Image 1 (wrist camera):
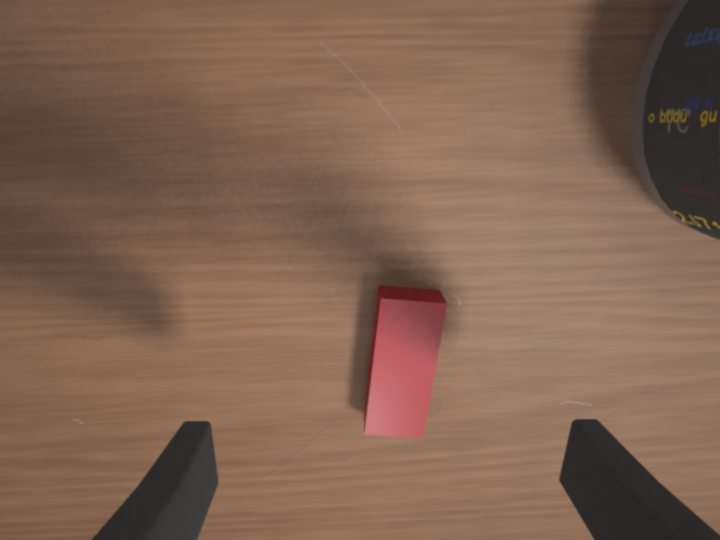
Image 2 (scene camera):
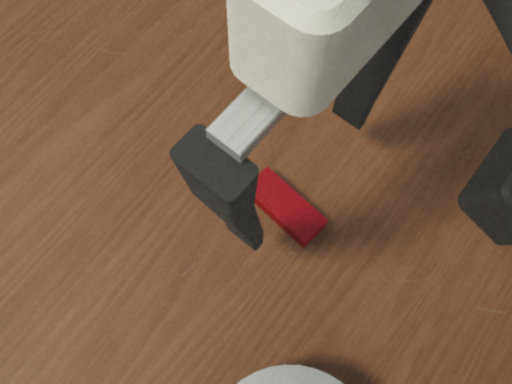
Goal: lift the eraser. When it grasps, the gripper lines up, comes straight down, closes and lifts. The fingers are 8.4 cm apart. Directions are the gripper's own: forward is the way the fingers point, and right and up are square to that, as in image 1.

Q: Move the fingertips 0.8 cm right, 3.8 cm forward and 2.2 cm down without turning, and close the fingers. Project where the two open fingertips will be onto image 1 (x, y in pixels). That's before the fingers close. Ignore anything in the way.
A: (279, 420) and (523, 419)

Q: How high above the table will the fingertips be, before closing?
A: 0.8 cm

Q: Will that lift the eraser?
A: Yes.

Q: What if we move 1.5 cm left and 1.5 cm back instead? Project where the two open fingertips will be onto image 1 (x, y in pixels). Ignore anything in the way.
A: (118, 511) and (531, 507)
